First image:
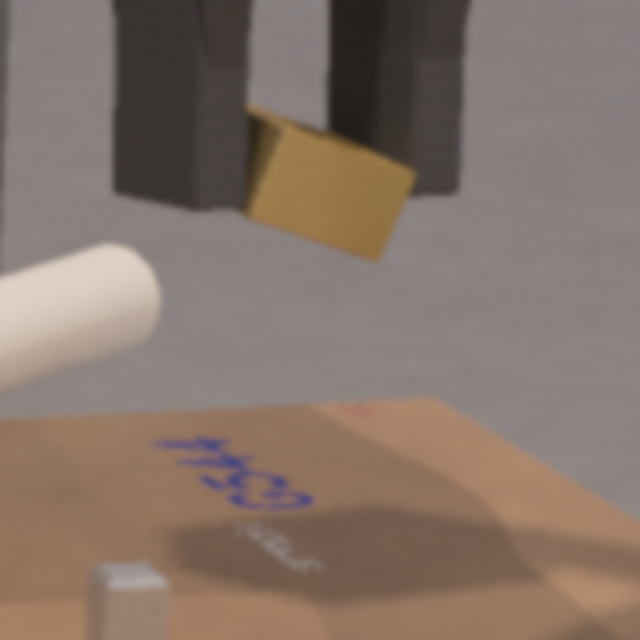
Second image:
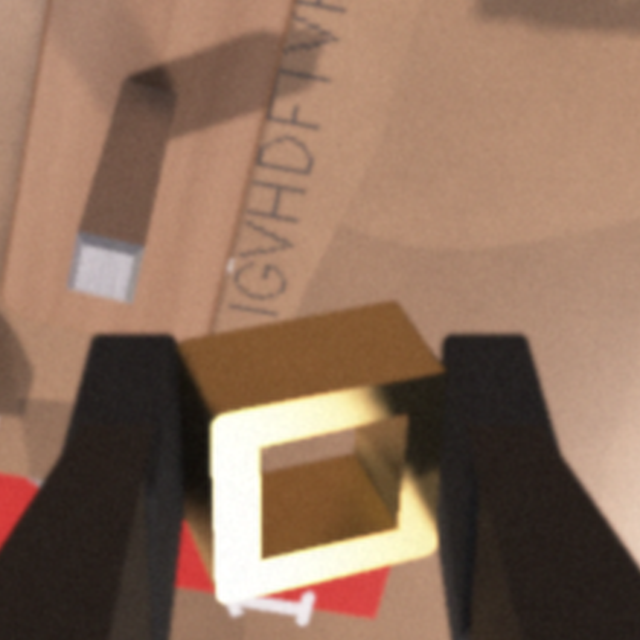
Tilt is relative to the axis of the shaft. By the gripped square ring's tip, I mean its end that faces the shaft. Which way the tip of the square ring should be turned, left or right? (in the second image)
It should be turned to the right.

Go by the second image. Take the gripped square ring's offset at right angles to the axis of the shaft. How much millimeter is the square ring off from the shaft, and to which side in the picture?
20.1 mm to the right

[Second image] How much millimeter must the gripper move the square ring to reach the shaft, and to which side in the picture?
20.1 mm to the left

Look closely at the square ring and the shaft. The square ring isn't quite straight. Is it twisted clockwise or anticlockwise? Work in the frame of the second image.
anticlockwise

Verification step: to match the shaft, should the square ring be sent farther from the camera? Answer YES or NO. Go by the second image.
YES

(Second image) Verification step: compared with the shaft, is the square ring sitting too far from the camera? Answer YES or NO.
NO
